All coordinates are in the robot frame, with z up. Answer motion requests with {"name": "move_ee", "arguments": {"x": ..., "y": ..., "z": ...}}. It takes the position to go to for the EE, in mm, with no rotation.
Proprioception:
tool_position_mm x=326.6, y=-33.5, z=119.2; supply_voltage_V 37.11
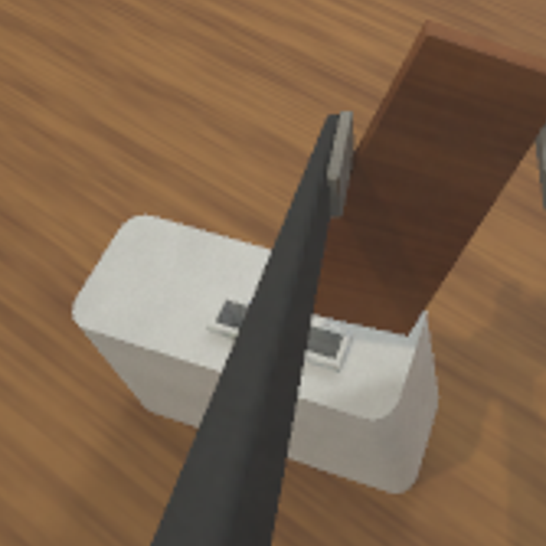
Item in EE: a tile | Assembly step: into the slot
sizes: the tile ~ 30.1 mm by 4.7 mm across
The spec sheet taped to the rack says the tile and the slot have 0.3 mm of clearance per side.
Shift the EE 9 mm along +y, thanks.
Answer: {"name": "move_ee", "arguments": {"x": 326.6, "y": -24.5, "z": 119.2}}
